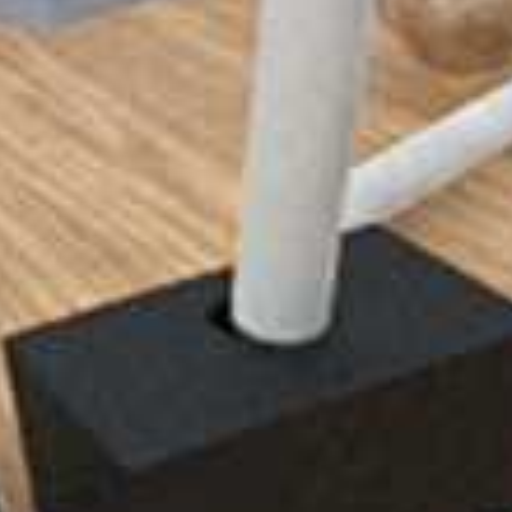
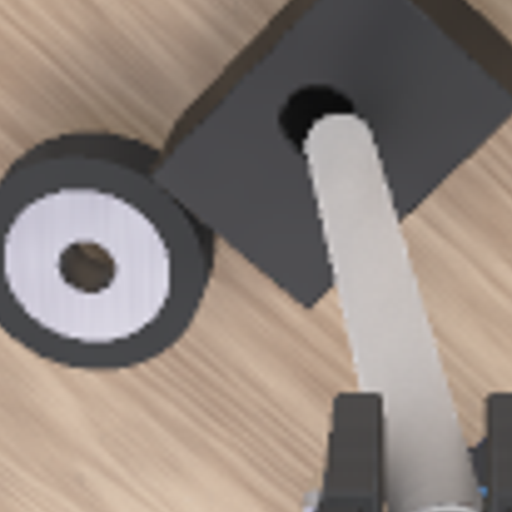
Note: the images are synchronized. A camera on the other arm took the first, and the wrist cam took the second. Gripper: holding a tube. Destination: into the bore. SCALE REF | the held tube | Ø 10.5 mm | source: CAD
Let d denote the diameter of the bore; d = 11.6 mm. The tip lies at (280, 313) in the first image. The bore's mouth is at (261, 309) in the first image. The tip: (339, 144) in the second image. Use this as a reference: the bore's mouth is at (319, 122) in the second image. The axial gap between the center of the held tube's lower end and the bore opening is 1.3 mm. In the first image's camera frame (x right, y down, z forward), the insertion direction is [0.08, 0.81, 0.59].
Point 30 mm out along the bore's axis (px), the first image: (238, 49)
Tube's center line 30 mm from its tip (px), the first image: (311, 61)
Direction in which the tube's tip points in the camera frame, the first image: [-0.09, 0.71, 0.70]
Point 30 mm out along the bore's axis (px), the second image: (297, 198)
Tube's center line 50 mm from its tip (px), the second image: (383, 311)
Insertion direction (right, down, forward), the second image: [0.04, -0.44, 0.90]
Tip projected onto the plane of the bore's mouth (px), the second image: (340, 141)
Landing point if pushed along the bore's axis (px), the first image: (280, 323)

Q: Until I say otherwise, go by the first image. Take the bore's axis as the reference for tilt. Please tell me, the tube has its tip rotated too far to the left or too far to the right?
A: Too far to the left.

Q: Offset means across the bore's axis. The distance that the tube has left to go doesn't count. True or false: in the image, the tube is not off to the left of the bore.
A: True

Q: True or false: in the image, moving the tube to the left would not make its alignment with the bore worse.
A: True

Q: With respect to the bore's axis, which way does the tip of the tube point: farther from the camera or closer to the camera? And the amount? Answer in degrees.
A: Farther, 9°

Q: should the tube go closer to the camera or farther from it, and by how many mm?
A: farther from the camera, 4 mm

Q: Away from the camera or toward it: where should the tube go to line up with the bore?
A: Away from it
